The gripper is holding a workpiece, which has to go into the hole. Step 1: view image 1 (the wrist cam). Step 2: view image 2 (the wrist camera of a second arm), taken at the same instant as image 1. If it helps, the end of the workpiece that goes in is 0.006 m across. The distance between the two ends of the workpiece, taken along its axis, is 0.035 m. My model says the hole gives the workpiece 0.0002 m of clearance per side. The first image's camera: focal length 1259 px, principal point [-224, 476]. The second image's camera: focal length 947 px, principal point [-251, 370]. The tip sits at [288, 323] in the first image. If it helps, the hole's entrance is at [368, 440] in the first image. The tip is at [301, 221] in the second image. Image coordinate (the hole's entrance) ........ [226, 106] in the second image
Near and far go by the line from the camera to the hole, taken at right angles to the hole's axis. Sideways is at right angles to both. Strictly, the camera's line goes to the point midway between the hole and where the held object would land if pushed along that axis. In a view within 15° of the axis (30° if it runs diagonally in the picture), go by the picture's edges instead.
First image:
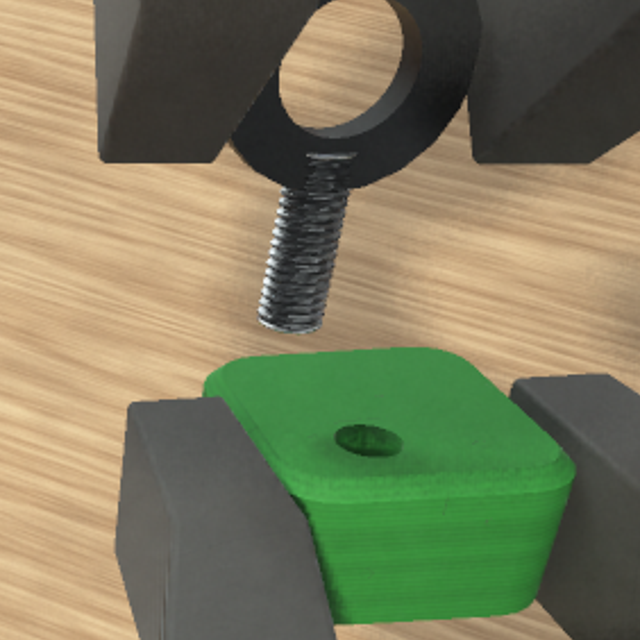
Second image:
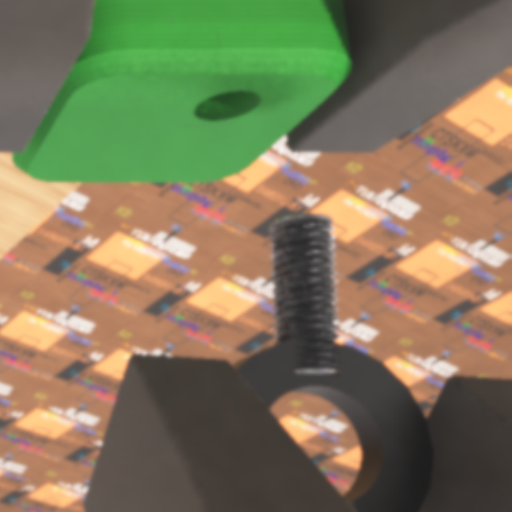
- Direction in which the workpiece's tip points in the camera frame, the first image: [0.01, 0.87, 0.49]
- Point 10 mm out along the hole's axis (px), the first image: [389, 347]
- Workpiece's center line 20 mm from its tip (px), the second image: [309, 409]

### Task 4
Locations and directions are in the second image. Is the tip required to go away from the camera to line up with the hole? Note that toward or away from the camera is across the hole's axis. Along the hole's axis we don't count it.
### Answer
No

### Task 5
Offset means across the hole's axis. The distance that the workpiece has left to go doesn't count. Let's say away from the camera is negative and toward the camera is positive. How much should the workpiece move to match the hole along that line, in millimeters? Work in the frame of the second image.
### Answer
+7.1 mm
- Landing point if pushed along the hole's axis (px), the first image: [270, 427]
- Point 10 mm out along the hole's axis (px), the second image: [236, 195]
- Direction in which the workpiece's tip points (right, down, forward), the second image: [0.06, -0.98, 0.18]
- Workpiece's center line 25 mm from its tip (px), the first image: [344, 48]

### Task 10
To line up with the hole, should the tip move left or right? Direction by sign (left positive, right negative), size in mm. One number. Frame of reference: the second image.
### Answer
+5.5

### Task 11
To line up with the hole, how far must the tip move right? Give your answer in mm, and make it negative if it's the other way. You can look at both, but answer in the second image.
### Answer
-5.5
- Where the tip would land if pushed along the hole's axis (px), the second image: [288, 122]

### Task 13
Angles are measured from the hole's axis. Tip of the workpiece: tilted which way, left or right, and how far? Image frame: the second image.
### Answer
4° to the right

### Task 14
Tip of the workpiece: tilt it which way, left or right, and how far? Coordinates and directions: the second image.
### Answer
4° to the left
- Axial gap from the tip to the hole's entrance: 11.4 mm

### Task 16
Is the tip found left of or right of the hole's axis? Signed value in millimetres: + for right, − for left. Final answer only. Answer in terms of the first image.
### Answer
-8.9

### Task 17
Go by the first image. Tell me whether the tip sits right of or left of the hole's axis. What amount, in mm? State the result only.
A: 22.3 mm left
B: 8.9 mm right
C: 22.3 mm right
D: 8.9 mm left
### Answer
D

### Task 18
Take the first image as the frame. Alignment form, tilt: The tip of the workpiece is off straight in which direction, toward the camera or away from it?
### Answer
The tip is off straight by 4° toward the camera.
